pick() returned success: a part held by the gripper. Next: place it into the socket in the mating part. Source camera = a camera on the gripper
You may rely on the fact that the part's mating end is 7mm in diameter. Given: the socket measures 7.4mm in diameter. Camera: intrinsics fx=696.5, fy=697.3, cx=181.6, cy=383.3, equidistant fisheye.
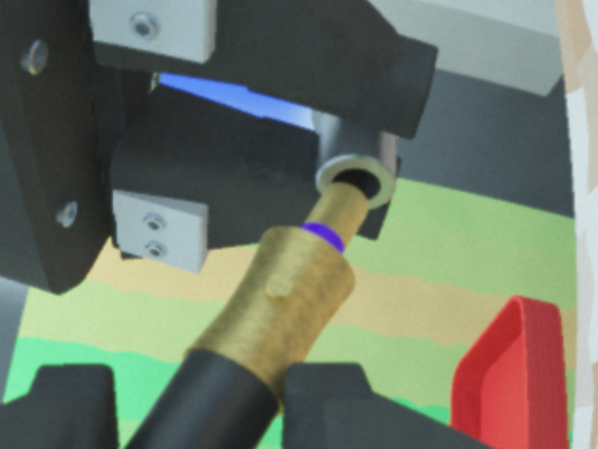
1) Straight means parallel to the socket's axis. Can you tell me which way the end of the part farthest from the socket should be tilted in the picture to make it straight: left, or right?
Right
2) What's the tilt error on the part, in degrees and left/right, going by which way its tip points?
22° right
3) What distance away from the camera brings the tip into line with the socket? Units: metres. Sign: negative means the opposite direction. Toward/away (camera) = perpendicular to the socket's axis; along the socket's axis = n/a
-0.001
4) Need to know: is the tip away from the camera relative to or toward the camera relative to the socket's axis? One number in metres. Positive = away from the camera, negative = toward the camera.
0.001
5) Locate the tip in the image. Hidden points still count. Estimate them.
[347, 199]
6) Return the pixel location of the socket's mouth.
[356, 185]
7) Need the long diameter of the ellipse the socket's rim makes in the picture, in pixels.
50 px
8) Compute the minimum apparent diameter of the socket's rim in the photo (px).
34 px
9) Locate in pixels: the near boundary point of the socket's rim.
[356, 168]
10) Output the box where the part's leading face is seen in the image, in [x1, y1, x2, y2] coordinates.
[326, 181, 369, 217]
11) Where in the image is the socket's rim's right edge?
[381, 187]
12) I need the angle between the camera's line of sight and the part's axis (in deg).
51 degrees
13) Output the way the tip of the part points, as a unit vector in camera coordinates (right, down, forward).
[0.53, -0.79, 0.32]
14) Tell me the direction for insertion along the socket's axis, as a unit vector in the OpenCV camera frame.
[0.17, -0.89, 0.43]
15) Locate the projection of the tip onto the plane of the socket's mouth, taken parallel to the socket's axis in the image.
[347, 191]
